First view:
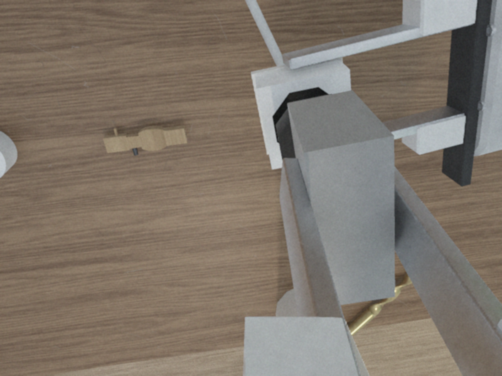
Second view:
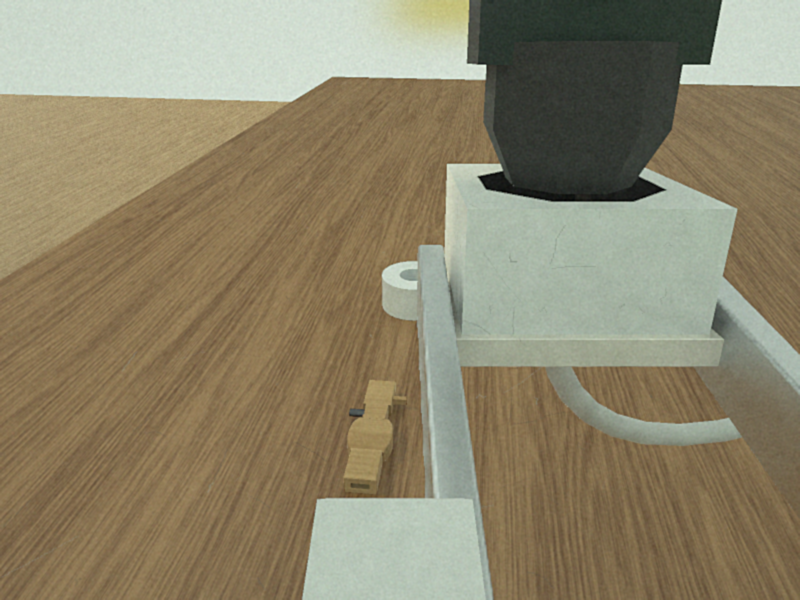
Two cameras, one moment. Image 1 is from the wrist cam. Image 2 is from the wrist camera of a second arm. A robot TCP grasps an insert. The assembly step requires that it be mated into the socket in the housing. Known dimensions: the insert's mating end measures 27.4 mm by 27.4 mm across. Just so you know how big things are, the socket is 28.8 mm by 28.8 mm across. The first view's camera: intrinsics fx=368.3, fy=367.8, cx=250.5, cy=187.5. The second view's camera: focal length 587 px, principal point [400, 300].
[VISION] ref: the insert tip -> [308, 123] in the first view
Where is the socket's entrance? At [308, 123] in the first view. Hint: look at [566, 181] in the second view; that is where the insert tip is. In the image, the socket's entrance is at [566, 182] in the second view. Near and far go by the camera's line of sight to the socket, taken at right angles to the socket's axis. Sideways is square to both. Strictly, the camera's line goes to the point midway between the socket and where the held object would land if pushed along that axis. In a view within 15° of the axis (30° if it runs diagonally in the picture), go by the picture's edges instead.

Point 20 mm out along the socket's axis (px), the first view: [315, 141]
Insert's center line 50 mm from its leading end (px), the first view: [332, 181]
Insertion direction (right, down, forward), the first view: [-0.01, -0.51, 0.86]
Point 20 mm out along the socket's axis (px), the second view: [580, 53]
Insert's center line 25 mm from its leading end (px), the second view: [584, 16]
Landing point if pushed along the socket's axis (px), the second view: [566, 182]
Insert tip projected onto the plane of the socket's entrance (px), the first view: [308, 123]
